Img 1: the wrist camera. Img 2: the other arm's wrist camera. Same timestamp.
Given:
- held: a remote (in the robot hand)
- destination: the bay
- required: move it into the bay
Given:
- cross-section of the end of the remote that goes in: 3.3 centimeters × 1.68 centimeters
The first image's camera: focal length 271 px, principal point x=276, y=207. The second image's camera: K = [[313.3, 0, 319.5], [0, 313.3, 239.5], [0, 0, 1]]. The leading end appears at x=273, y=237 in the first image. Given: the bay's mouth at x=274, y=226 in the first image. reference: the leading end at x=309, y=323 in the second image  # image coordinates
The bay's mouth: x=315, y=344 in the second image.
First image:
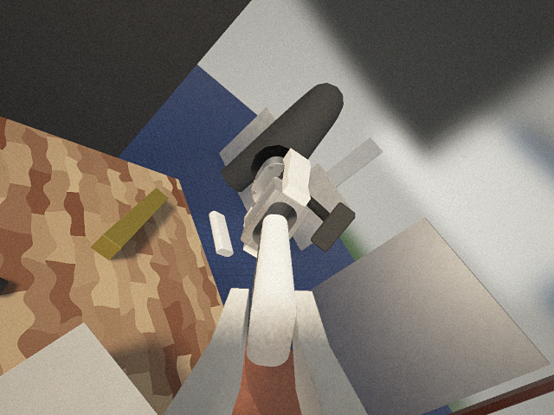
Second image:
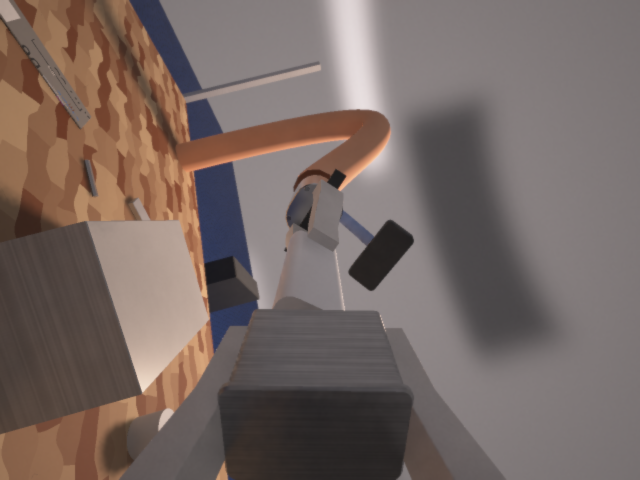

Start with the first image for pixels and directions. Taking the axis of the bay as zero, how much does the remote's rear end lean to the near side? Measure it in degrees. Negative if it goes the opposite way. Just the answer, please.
0.0
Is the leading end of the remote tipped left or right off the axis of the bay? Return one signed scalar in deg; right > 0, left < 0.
0.0
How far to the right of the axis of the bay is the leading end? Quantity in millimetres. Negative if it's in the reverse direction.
-0.5
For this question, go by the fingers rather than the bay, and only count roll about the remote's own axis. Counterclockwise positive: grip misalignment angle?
-4.4°
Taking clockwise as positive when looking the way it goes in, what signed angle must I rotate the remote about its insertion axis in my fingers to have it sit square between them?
-4.4°
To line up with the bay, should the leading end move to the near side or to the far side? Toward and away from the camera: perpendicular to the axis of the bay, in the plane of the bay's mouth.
near side
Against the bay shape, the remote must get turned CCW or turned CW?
CW
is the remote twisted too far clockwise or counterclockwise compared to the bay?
counterclockwise
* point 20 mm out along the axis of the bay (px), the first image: x=274, y=237
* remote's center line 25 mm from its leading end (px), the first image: x=273, y=254
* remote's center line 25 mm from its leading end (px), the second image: x=310, y=293
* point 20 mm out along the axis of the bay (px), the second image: x=316, y=315
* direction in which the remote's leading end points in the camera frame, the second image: [0.01, 0.33, -0.94]
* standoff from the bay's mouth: 12.2 mm
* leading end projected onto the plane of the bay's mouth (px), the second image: x=308, y=341
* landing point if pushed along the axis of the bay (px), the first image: x=273, y=230
